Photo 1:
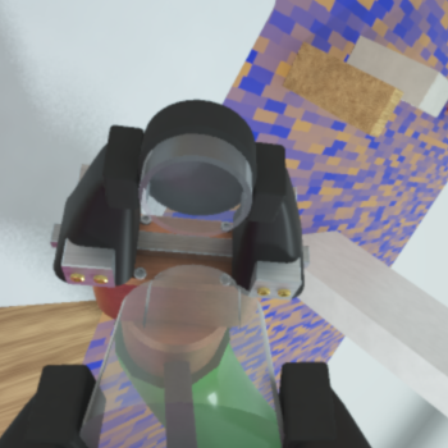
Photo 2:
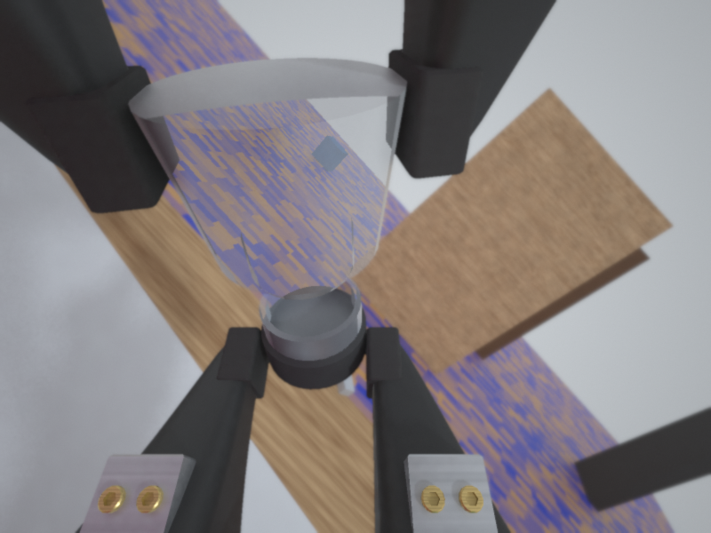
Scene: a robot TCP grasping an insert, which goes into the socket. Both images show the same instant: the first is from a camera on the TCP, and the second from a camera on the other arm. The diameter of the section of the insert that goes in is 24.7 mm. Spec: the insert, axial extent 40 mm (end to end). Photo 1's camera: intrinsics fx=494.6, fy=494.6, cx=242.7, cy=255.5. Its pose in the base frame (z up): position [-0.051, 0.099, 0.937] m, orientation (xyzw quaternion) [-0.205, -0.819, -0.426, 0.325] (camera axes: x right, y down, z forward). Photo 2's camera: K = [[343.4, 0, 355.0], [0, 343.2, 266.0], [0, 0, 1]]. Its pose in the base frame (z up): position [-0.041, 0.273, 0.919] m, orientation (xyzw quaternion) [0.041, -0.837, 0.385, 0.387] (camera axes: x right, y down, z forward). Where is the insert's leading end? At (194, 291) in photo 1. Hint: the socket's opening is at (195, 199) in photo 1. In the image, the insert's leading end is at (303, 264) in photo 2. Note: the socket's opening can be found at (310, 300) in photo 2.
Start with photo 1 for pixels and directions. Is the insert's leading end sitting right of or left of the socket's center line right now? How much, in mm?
right, 1.4 mm

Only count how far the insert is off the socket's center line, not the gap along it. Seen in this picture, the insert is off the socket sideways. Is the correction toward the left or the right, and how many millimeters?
Toward the left, 1.4 mm

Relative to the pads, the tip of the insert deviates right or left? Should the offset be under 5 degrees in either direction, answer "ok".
ok

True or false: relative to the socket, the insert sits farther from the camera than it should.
True

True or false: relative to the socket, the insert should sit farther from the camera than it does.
False
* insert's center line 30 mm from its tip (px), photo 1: (187, 399)
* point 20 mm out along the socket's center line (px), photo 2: (302, 249)
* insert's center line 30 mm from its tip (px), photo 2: (283, 141)
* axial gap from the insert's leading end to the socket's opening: 23.7 mm
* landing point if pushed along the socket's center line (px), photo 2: (313, 327)
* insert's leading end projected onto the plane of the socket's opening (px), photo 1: (199, 226)

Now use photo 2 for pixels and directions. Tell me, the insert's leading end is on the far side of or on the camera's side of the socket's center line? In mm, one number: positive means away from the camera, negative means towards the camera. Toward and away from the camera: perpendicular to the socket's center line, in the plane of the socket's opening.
-10.8

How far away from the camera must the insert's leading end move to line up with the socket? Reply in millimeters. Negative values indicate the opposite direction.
10.8
